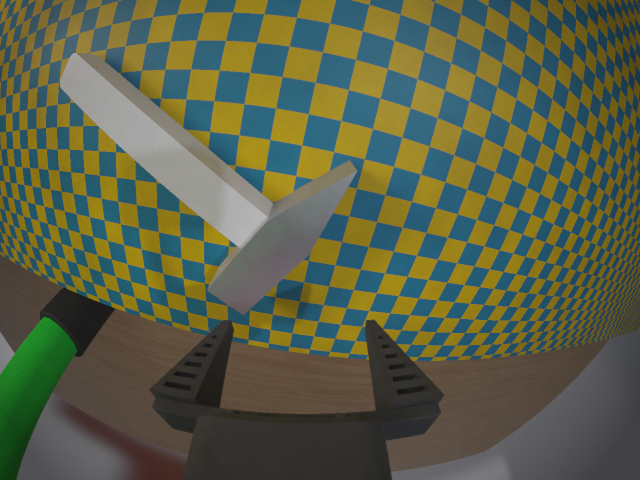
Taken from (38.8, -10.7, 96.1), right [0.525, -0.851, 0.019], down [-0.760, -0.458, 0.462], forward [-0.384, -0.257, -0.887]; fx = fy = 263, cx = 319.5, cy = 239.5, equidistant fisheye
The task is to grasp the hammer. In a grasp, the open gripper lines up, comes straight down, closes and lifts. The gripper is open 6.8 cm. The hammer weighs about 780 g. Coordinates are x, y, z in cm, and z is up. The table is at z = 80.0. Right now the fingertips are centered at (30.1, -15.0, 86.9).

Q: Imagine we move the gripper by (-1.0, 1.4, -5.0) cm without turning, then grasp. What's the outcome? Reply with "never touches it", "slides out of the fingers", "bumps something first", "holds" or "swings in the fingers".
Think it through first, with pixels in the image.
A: Open fingertips: (227, 272) and (327, 272)
Their height above the table: 1.9 cm
Way in: a finger hits the hammer at (218, 286).
Answer: bumps something first

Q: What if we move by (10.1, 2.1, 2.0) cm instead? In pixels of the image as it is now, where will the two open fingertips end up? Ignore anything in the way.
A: (283, 113) and (503, 131)

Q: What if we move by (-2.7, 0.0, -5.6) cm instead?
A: (238, 291) and (330, 292)

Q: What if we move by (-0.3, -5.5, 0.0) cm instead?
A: (320, 363) and (430, 354)
